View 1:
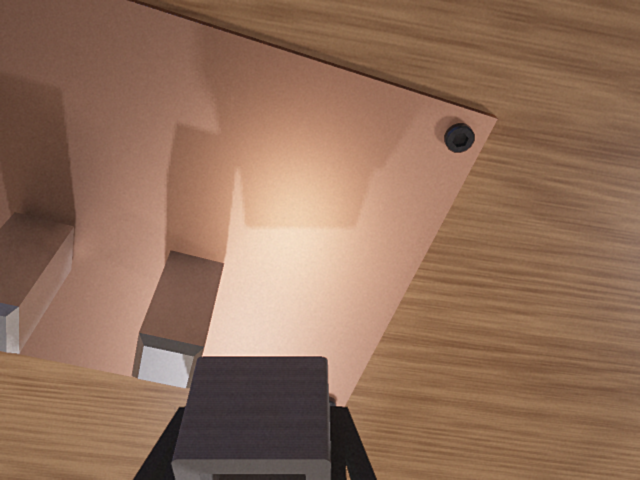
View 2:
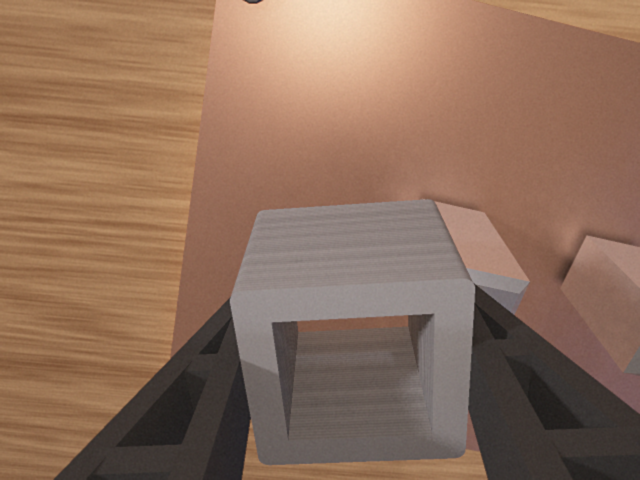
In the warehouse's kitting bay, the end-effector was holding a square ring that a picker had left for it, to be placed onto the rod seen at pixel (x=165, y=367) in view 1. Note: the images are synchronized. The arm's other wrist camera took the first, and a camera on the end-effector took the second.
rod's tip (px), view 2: (478, 313)
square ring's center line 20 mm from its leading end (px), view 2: (355, 377)
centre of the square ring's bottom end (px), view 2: (350, 281)
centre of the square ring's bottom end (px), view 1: (265, 398)
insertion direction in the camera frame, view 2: [0.03, -0.44, 0.90]
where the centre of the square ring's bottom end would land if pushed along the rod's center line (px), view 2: (349, 277)
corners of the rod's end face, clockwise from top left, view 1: (143, 346), (193, 356), (185, 388), (137, 378)
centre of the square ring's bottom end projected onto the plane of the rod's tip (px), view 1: (266, 393)
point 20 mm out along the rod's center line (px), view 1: (135, 466)
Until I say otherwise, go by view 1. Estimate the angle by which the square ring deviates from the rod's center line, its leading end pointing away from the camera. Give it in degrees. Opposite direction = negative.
0.0
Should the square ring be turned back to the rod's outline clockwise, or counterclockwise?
clockwise
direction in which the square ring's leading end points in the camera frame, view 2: [0.03, -0.44, 0.90]
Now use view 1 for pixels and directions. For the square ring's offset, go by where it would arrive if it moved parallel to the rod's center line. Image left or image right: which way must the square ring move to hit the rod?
Image left
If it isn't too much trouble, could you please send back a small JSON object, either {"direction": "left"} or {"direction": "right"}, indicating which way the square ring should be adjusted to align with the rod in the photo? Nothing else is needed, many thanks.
{"direction": "left"}
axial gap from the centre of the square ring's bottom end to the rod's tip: 0.001 m
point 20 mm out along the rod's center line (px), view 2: (522, 413)
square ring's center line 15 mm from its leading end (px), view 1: (258, 470)
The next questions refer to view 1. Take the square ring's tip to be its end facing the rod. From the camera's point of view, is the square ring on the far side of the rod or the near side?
The far side
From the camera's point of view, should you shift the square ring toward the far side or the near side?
The near side
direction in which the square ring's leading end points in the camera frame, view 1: [0.00, -0.57, 0.82]
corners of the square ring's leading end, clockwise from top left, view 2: (255, 209), (436, 197), (433, 345), (276, 353)
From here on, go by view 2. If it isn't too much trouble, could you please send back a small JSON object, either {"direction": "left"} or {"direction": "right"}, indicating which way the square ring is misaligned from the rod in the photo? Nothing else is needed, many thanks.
{"direction": "left"}
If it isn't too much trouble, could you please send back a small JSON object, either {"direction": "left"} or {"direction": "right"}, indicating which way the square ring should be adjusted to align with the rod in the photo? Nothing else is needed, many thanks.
{"direction": "right"}
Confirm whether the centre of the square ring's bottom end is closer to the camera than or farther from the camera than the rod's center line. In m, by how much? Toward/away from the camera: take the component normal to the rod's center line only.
closer, 0.011 m
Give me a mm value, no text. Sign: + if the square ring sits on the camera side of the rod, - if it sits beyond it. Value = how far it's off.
11
